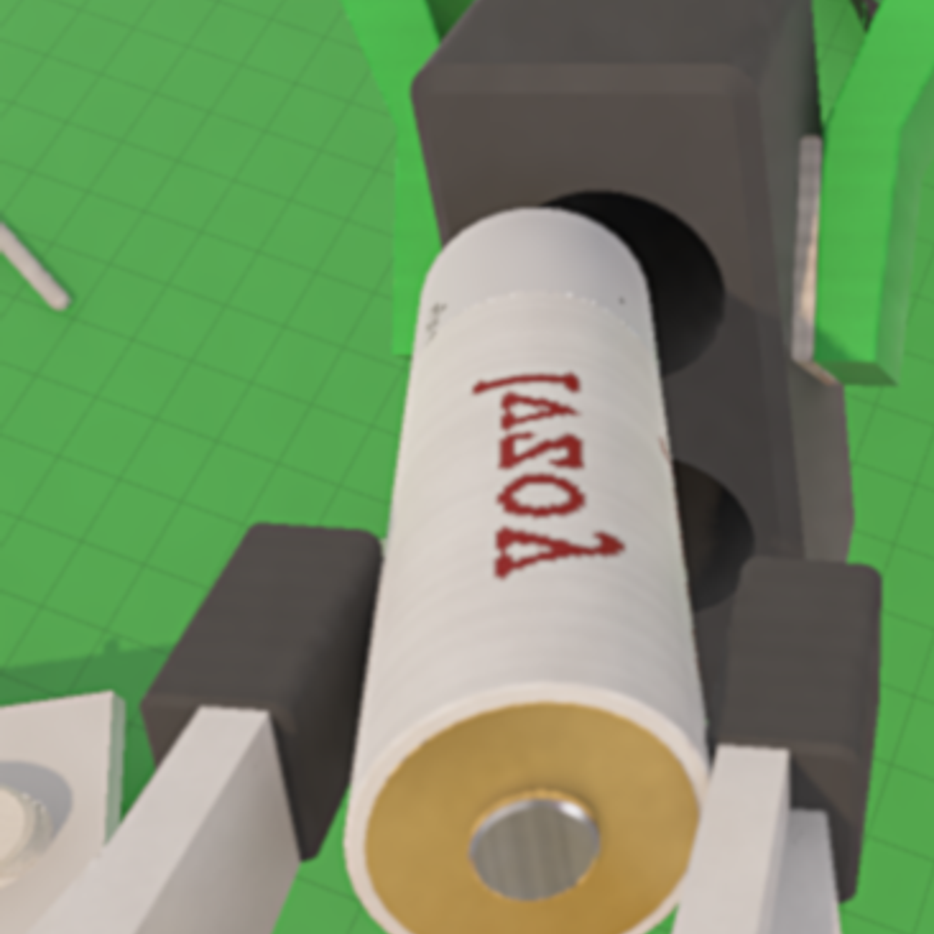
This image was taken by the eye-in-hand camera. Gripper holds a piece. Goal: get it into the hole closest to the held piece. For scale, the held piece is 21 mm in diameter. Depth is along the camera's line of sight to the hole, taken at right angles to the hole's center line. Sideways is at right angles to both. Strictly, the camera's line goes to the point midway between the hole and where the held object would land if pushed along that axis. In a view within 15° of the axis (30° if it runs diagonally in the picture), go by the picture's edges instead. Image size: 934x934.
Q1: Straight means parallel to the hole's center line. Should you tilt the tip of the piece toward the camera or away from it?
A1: toward

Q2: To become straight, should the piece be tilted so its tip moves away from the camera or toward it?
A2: It should be tilted so its tip moves toward the camera.

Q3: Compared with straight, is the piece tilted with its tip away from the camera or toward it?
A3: It's tilted with its tip away from the camera.

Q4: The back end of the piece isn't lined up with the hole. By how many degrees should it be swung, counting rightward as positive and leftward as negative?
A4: -11.8°

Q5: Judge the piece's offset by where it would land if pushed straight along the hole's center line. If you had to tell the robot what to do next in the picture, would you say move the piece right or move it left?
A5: I'd say move it right.
